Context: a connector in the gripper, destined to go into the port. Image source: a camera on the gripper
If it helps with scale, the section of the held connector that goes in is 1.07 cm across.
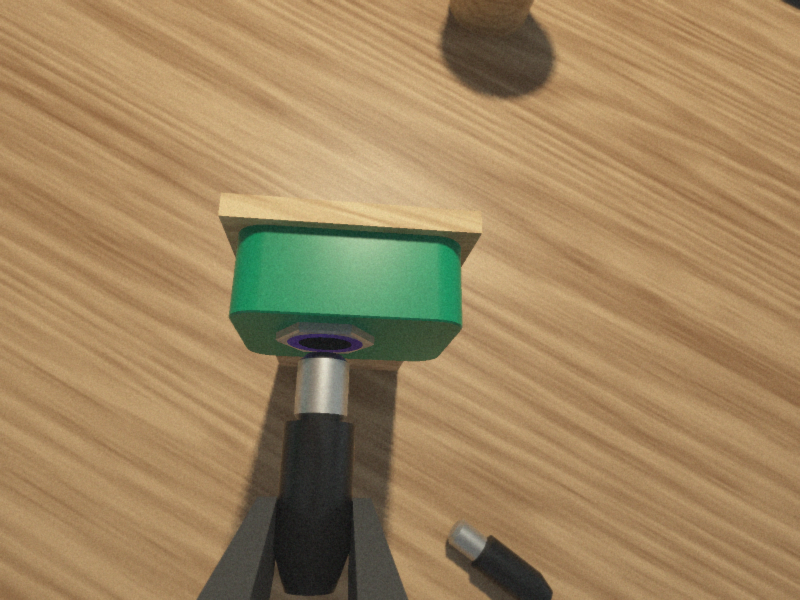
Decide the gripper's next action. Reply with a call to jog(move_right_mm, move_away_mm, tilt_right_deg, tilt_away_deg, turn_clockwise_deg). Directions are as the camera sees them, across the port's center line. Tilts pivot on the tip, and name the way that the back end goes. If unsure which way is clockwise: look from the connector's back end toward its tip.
jog(0.0, 0.2, 0, 0, 0)
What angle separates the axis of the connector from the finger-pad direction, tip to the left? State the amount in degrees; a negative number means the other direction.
0
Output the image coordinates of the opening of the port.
(325, 343)
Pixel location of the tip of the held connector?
(324, 355)
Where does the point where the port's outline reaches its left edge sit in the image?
(298, 342)
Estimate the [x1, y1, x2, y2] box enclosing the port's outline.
[298, 337, 351, 349]
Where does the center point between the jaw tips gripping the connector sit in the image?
(313, 531)
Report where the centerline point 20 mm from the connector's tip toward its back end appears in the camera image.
(318, 455)
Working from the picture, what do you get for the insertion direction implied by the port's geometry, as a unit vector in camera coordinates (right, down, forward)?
[0.02, -0.95, 0.33]
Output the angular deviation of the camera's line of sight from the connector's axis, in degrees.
77
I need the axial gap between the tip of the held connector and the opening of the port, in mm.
2.7
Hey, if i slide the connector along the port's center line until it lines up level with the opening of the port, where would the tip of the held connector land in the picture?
(325, 343)
